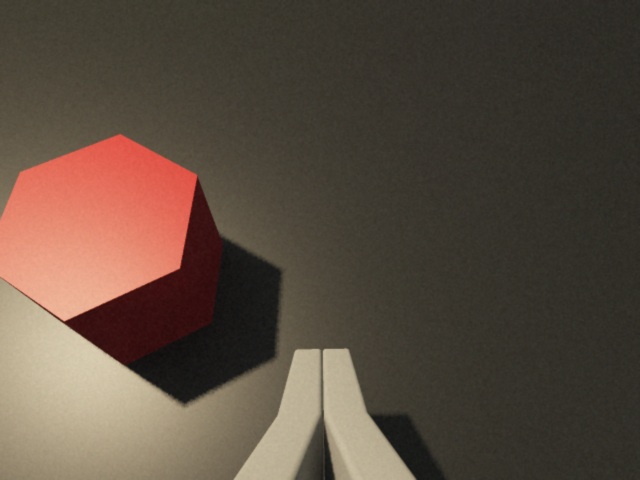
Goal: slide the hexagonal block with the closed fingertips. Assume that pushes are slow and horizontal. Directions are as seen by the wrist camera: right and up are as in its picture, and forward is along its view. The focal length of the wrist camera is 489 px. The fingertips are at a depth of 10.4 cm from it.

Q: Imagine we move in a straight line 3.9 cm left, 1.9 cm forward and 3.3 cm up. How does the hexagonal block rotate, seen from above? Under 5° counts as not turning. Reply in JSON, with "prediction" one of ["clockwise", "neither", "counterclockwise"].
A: {"prediction": "counterclockwise"}

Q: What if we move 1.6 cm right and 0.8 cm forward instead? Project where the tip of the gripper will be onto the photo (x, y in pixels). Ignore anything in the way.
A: (392, 373)
